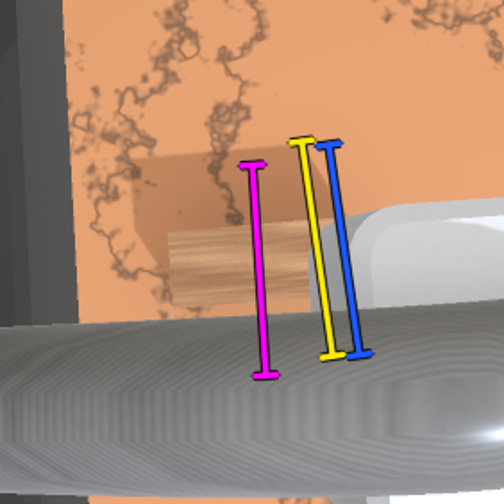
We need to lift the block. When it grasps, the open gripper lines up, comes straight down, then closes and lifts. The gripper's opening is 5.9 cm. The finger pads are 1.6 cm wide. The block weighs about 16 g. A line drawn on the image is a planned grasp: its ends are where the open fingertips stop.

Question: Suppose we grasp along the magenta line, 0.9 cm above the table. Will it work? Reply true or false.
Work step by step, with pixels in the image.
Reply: Open fingertips: [252, 165] and [265, 375]
Way in: clear.
The fingers overlap it by 1.6 cm from their tips.
Width at the pads: 1.9 cm
Once gripped, the pads press on it head-on.
Weight: about 16 g
Center of mass: [265, 262], 0.2 cm horizontally from the middle of where it's gripped
The pads can hold that.
Answer: true
